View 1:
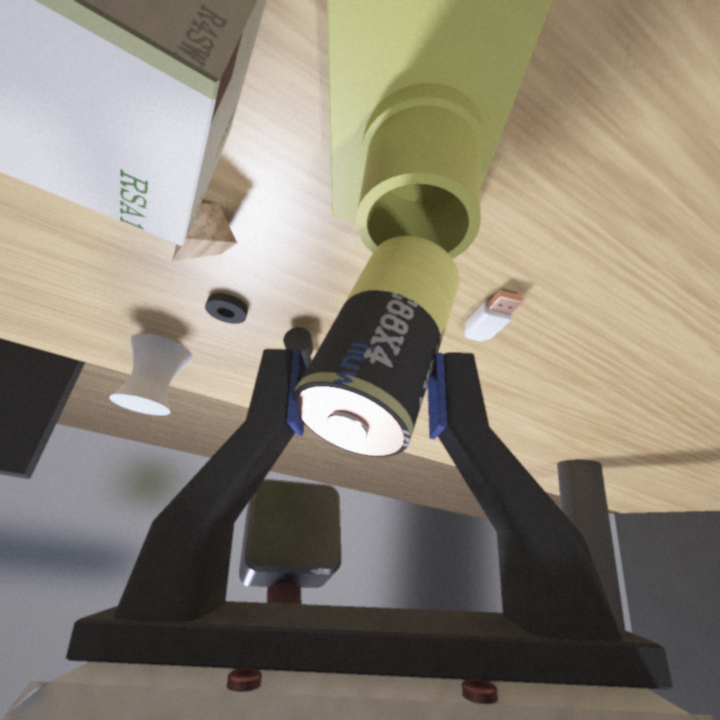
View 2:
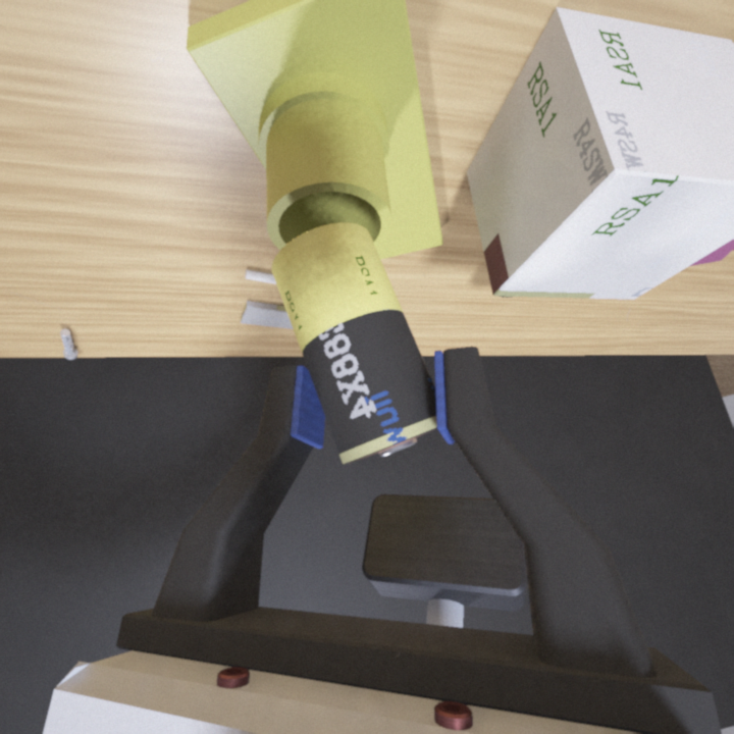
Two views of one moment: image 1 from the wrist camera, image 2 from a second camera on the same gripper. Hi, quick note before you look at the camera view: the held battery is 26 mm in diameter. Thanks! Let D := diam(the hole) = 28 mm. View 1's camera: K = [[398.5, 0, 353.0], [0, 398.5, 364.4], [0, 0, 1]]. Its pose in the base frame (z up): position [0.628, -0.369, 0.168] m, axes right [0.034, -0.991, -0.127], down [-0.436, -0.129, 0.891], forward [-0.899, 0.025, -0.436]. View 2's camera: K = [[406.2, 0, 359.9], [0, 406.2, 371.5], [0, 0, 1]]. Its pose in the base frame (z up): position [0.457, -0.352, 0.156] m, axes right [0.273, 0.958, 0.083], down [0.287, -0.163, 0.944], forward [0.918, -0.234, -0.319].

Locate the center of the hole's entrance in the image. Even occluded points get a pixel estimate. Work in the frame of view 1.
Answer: [416, 226]
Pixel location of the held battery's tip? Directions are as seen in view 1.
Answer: [412, 276]
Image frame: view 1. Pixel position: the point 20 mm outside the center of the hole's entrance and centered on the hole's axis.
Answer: [412, 284]
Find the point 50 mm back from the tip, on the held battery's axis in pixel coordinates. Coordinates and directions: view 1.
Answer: [348, 423]
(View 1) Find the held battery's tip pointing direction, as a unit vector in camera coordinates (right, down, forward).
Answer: [0.35, -0.73, 0.58]
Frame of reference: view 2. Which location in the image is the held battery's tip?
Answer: [321, 255]
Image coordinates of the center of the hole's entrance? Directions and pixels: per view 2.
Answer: [330, 229]
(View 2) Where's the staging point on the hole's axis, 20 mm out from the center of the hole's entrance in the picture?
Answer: [335, 294]
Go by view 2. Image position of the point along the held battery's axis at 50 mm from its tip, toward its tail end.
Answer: [396, 444]
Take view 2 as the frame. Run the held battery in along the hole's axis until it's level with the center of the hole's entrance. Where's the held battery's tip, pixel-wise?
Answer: [319, 214]
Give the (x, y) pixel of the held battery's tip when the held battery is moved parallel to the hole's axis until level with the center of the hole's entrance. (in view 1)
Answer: [415, 243]
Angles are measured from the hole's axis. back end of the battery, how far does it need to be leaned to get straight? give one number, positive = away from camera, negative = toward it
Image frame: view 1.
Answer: +13°
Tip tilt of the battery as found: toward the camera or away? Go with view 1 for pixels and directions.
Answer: As found, the tip is tilted 13° away from the camera.
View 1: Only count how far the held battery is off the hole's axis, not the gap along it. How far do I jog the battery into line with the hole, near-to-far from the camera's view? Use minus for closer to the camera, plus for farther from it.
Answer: -6.6 mm
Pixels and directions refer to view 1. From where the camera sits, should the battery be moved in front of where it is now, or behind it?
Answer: in front
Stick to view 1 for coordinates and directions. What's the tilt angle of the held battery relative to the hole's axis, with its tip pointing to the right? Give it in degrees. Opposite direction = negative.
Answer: 12
